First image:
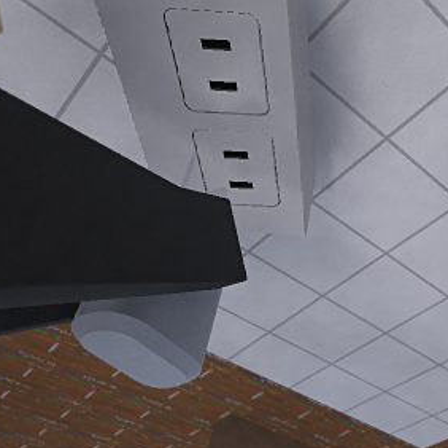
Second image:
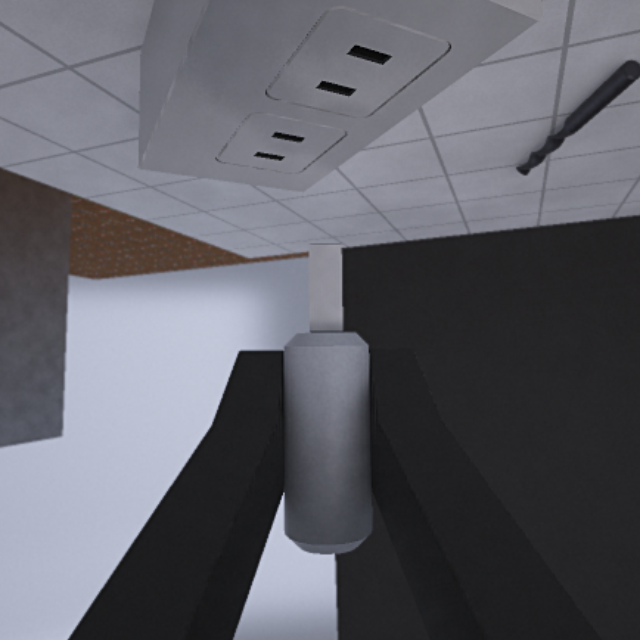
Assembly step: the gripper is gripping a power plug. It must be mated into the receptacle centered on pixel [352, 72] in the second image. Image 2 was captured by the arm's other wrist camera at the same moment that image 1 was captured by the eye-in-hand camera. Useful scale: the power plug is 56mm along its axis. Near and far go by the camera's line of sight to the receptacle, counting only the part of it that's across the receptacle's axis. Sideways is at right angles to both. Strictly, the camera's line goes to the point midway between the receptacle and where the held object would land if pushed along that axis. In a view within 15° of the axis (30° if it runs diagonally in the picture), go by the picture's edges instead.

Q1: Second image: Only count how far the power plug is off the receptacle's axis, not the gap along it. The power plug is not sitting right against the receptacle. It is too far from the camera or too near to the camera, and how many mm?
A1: Too far from the camera, by 11.7 mm.
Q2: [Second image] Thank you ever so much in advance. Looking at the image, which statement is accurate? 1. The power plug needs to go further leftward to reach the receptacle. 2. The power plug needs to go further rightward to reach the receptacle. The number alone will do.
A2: 2
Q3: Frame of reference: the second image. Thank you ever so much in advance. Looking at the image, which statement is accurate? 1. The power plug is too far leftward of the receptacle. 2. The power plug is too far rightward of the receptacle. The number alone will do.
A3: 1
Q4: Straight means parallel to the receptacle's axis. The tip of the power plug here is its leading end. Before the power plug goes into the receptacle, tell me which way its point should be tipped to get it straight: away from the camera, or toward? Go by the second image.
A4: Away
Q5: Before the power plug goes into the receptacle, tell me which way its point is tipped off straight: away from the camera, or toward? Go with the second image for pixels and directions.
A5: Toward
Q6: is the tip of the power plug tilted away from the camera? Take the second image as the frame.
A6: no
